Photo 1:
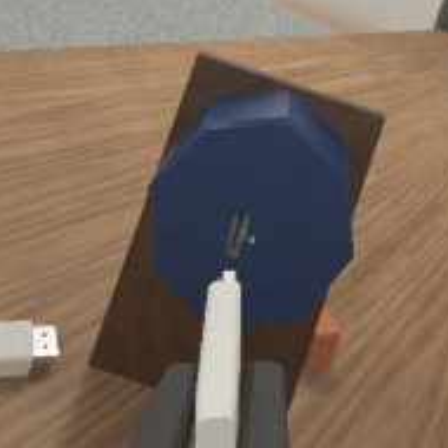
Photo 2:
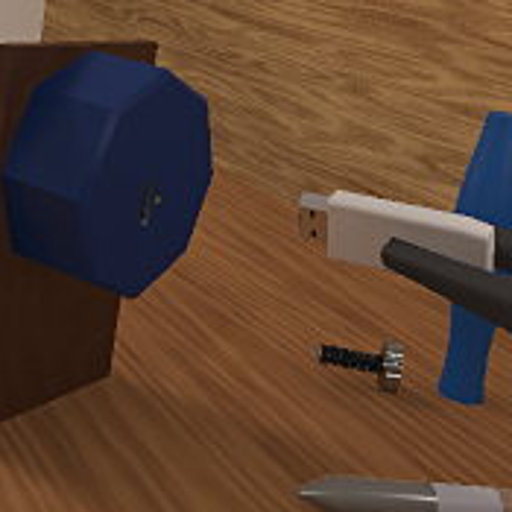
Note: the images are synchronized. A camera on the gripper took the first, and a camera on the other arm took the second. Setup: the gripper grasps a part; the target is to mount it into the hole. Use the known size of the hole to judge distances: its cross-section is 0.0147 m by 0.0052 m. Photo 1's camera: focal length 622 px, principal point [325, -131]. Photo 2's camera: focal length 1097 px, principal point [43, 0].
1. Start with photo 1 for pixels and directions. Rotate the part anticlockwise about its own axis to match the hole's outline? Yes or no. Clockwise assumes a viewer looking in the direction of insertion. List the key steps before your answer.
Across its leading end, its midline runs from [217, 299] to [234, 298]
Matched to the hole, that would run from [217, 296] to [234, 301]
So it's rolled about 19° anticlockwise
Final answer: No
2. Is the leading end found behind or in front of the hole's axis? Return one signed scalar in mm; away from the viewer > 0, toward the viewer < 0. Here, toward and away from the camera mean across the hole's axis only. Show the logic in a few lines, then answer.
Photo 1: leading end at [225, 299], hole at [237, 234]
Photo 2: leading end at [301, 216], hole at [147, 202]
Let g be the gap along the axis, d the offset away from photo 1's camera, and s the offset to the right in photo 1
s ≈ 0.9 mm
In photo 1 it looks 14.6 mm out along the axis: 0.47 g + 0.89 d = 14.6
In photo 2 it looks 42.3 mm out along the axis: 0.86 g + 0.21 d + 0.47 s = 42.3
Solving: g = 51.3 mm, d = -10.7 mm
Final answer: -10.7
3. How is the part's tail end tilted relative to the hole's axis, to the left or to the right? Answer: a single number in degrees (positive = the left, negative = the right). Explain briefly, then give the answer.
Leading end at [225, 299]
30 mm back along its center line: [220, 383]
If it were straight, that would be at [206, 388]
The difference has a component of 12.4 px to the right
At about 4.72 px/mm, that's 12.4 / 4.72 = 2.6 mm
Its tail end leans asin(2.6 / 30) = 5° that way, so its leading end points to the left
Final answer: -5
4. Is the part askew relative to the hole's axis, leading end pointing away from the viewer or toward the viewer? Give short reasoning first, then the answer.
Leading end at [225, 299]
30 mm back along its center line: [220, 383]
If it were straight, that would be at [206, 388]
The difference has a component of 8.0 px toward the viewer
At about 4.95 px/mm, that's 8.0 / 4.95 = 1.6 mm
Its tail end leans asin(1.6 / 30) = 3° that way, so its leading end points away from the viewer
Final answer: Away
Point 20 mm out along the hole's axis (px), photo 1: [229, 268]
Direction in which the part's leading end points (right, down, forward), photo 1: [-0.12, 0.09, 0.99]
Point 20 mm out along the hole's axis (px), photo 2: [201, 220]
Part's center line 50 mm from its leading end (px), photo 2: [487, 258]
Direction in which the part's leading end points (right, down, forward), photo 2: [-0.82, -0.10, 0.57]
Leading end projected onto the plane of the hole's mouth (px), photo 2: [151, 169]
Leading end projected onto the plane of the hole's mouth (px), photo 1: [246, 203]
